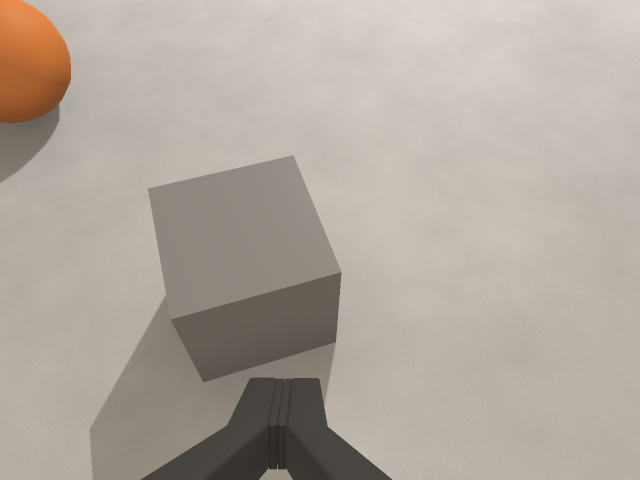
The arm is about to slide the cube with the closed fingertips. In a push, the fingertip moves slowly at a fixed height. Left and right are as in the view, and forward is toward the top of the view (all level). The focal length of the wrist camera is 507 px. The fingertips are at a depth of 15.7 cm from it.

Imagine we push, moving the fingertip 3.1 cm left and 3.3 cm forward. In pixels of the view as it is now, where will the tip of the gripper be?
(200, 301)

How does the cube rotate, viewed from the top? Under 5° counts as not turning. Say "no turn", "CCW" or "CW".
CW

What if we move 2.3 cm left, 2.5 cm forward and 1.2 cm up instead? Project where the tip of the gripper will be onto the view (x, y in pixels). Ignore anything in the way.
(215, 306)

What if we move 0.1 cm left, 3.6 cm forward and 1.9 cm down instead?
(287, 318)
